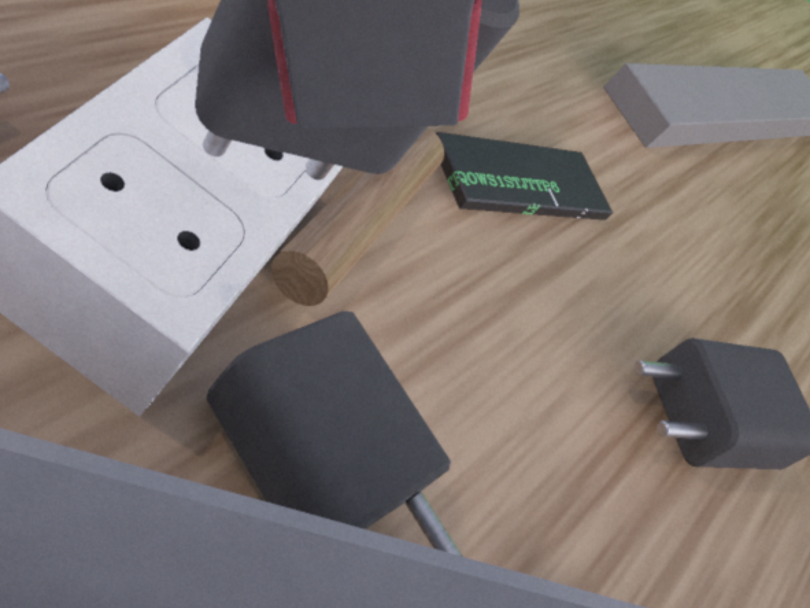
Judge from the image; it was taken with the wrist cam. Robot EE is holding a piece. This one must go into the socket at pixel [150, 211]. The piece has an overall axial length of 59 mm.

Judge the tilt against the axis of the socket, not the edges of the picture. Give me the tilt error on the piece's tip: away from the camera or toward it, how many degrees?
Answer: Away from the camera, 11°

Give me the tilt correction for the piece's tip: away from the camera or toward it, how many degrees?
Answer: Toward the camera, 11°

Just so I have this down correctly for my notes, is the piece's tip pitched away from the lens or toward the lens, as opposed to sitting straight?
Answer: Away

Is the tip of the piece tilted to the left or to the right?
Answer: The tip is tilted to the right.

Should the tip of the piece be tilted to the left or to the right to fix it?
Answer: The tip should be tilted to the left.

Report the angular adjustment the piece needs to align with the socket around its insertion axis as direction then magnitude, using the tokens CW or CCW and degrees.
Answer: CW 31

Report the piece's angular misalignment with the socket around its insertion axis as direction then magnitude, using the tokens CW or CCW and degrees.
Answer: CCW 31

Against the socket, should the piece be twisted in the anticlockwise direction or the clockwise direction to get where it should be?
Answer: clockwise

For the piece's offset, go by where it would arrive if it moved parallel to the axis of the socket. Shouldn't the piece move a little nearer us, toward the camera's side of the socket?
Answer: No

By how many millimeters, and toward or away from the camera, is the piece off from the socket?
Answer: 3 mm toward the camera.

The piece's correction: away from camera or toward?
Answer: Away from the camera.

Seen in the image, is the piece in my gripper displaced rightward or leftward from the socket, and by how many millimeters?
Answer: Rightward, 13 mm

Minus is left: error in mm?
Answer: 13 mm
